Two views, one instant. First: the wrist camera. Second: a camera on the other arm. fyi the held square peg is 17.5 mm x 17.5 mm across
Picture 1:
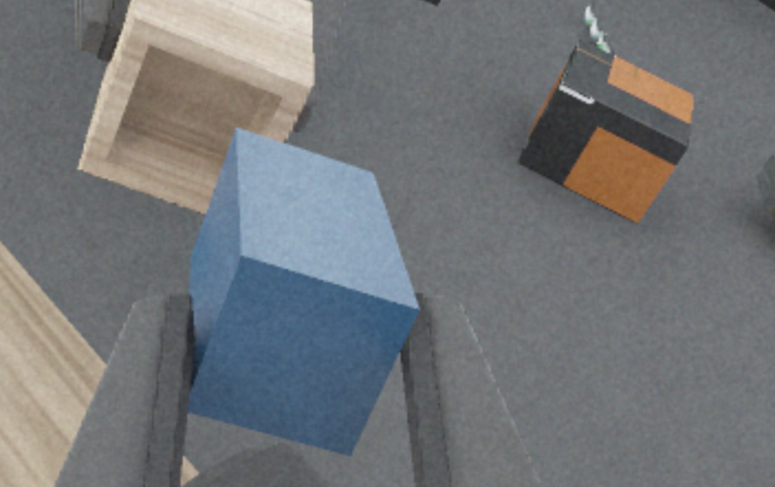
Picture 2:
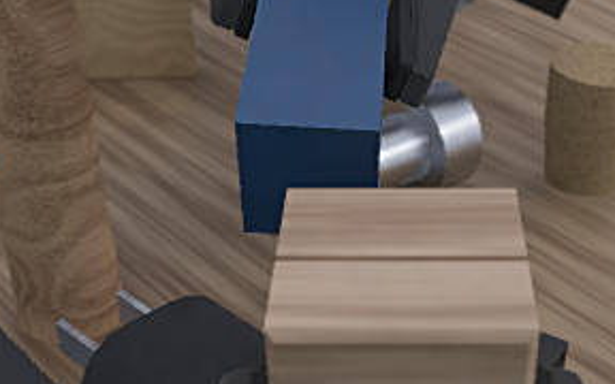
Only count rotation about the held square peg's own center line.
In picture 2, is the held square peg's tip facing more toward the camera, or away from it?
Toward

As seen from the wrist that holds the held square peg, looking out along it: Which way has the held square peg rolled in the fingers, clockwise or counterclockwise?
Clockwise

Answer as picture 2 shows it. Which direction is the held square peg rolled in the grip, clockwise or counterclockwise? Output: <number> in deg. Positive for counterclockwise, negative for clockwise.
20.3

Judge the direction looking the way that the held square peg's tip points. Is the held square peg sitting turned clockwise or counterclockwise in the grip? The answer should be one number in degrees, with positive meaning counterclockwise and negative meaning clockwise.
-20.3

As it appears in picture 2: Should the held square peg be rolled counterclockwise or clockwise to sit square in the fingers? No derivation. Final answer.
Clockwise
